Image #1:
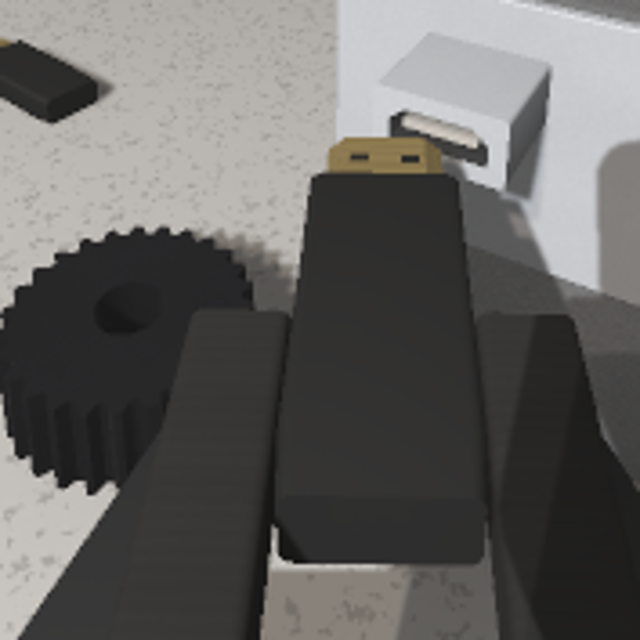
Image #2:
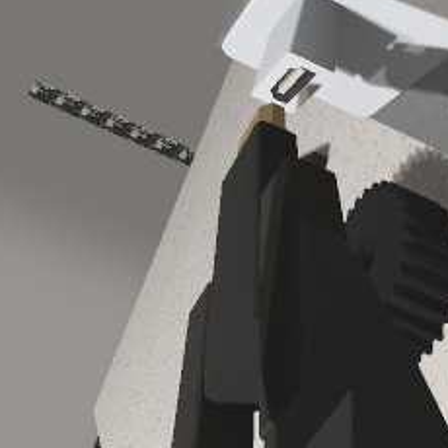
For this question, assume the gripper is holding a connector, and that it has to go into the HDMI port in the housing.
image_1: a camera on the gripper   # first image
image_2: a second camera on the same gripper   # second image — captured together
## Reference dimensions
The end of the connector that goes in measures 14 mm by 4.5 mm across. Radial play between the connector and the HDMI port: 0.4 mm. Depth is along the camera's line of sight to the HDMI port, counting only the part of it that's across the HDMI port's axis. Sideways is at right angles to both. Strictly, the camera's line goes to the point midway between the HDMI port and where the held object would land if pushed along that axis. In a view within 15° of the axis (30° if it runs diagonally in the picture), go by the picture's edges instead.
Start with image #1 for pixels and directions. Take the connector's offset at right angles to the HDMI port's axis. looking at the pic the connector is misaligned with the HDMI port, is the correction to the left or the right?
to the right

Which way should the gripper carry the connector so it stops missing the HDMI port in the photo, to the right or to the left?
It should carry it to the right.

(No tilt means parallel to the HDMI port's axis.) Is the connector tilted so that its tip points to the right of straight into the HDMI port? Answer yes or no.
no

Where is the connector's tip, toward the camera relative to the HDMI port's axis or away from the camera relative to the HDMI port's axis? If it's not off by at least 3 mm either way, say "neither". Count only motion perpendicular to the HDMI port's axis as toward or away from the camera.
neither

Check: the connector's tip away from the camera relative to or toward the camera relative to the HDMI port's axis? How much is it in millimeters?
Toward, 1.6 mm
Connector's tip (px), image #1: [384, 151]
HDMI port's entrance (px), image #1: [437, 136]
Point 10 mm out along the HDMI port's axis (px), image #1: [405, 174]
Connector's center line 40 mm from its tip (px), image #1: [381, 449]
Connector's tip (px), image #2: [258, 129]
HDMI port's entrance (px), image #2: [290, 84]
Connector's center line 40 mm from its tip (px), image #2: [256, 316]
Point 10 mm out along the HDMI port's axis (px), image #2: [280, 125]
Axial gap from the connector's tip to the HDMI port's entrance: 11.3 mm
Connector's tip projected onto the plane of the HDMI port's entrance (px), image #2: [271, 83]
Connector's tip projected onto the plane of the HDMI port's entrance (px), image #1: [422, 109]
